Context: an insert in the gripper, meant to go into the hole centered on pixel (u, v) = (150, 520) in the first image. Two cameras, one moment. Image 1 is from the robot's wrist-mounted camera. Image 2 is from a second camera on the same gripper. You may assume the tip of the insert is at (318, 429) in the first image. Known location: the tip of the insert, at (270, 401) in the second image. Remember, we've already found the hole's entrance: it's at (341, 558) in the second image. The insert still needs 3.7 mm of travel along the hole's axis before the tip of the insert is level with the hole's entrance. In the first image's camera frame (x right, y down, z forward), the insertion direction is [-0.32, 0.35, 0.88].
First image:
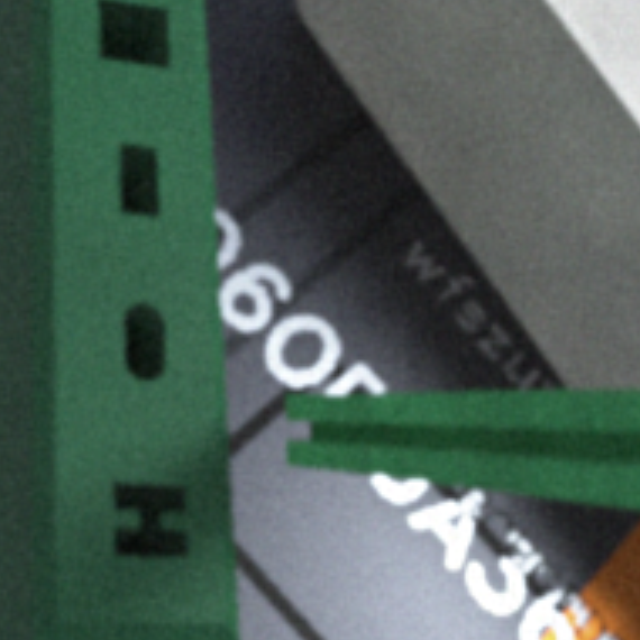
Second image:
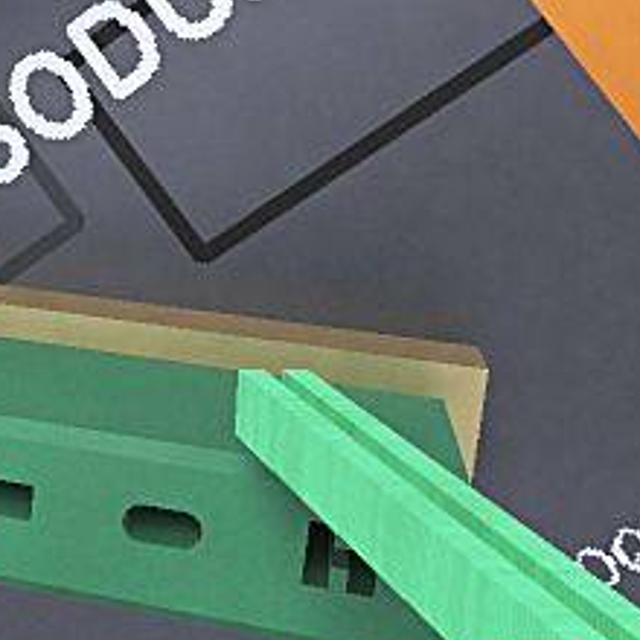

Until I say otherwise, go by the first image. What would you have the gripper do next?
Tilt the insert's back end 20° toward the top of the picture, pivoting on its leading end. Twist it 4° clockwise, as seen from its back end. Move the insert 16.9 mm to the left and 10.3 mm toward the bottom of the picture. Then push it straight in.
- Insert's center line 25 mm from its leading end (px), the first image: (431, 435)
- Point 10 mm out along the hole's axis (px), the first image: (180, 491)
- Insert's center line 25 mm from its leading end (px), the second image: (360, 477)
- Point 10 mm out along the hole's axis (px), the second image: (342, 590)
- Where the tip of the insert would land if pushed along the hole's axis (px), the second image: (271, 393)
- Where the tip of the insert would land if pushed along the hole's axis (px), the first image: (304, 441)
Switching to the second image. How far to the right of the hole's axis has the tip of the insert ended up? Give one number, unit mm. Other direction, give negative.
-8.0
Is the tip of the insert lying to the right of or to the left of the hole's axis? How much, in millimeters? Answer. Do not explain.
8.0 mm left
